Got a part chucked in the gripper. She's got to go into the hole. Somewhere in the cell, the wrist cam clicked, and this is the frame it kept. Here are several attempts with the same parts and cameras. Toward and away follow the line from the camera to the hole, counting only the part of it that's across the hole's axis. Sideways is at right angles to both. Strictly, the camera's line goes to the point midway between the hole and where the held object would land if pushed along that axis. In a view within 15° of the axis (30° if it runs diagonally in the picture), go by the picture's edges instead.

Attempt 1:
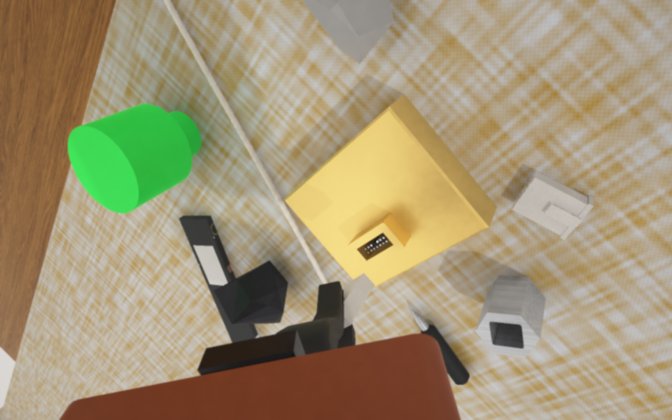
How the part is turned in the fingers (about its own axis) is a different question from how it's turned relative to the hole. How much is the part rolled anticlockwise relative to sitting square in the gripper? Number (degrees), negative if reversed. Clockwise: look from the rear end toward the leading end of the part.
32

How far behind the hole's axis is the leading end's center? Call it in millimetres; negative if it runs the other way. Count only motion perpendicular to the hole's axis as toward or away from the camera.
1.0

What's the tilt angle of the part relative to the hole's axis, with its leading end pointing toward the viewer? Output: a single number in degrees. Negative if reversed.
0

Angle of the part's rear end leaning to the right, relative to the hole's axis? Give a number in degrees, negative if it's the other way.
0
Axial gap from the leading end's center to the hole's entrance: 25.5 mm

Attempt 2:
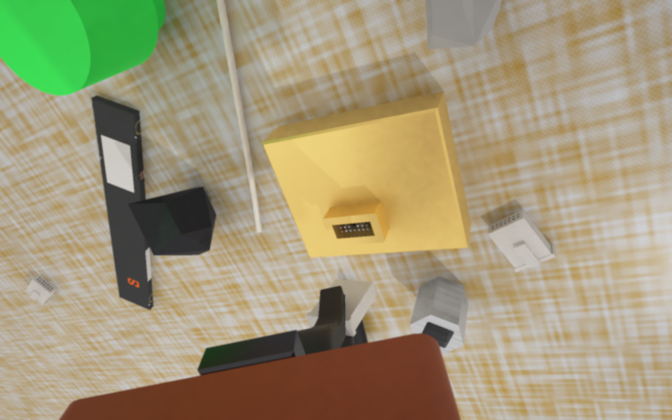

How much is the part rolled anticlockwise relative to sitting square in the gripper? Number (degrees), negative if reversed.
0

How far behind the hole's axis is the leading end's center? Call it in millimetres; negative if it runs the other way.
9.2

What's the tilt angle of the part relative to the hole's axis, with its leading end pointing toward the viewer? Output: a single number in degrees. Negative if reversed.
0

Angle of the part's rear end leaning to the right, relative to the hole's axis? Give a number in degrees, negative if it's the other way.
-9
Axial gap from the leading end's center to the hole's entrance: 20.5 mm

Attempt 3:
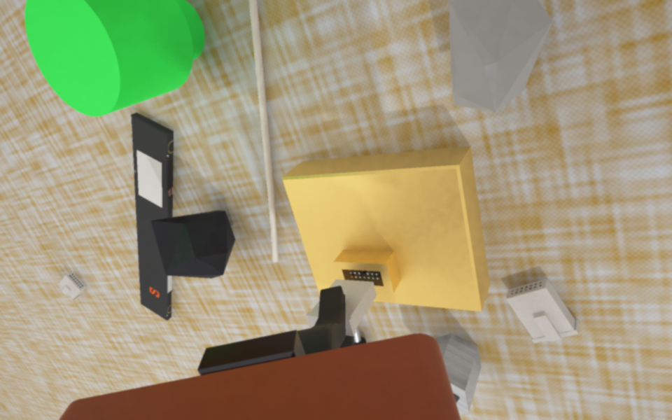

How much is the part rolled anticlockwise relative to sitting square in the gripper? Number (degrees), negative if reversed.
0

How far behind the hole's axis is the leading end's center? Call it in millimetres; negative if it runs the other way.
0.0

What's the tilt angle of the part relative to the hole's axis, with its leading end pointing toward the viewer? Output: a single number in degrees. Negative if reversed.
0

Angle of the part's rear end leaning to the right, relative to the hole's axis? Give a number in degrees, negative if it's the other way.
0
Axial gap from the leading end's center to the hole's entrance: 6.3 mm

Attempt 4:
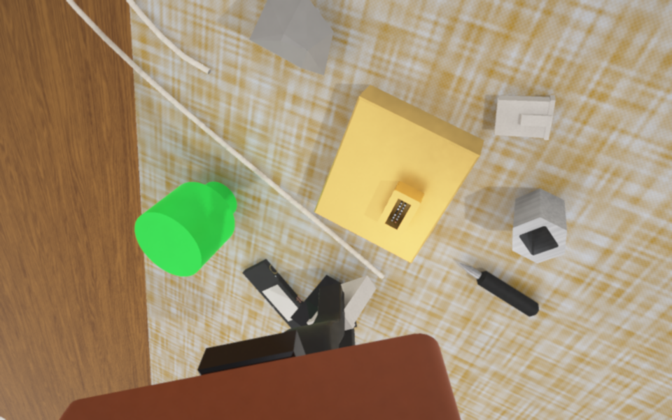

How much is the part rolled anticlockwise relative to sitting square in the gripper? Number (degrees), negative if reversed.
22

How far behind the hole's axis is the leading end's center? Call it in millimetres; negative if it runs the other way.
-2.0

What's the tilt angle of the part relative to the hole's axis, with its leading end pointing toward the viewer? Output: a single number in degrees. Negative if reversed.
0

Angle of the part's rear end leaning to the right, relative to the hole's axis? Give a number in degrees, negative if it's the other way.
-6
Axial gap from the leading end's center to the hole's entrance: 60.5 mm

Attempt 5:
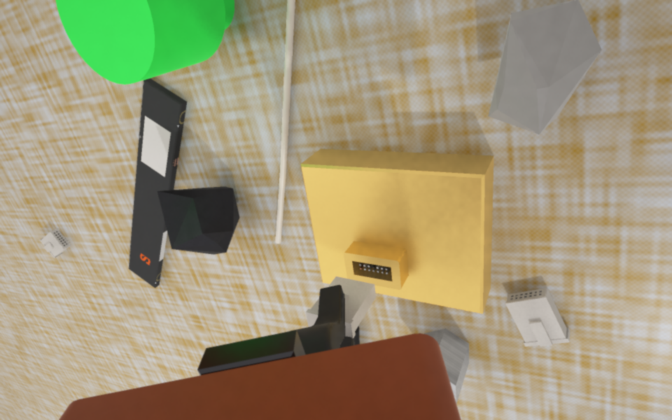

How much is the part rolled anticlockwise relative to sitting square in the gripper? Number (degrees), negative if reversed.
-9

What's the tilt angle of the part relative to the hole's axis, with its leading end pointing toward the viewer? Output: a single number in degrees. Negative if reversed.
0

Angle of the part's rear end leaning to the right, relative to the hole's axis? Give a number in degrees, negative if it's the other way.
0
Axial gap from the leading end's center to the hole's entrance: 12.5 mm

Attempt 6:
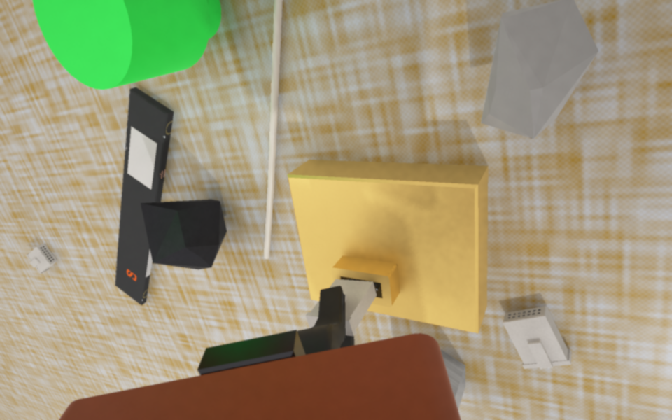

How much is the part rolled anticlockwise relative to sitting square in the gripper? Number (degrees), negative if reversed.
0

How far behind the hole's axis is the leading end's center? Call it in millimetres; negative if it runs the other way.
1.1

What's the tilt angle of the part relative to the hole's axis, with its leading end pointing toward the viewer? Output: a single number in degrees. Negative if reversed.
2

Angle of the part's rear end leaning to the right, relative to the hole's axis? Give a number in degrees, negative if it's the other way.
1
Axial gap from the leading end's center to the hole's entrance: 0.3 mm
